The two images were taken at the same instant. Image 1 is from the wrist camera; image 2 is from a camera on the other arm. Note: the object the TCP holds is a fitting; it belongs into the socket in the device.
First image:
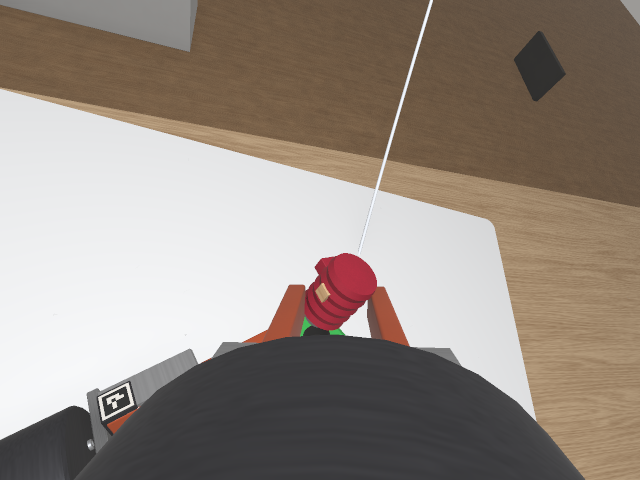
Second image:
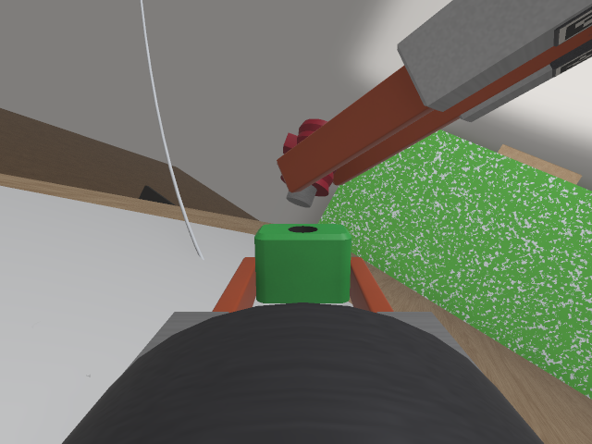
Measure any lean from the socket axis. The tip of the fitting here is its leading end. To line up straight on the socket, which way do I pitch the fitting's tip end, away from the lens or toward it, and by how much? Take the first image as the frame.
Toward the lens, 6°
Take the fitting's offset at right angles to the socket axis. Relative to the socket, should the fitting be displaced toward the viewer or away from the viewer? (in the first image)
Toward the viewer
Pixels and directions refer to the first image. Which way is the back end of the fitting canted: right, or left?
It's canted right.
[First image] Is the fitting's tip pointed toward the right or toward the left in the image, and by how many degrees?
Toward the left, 29°
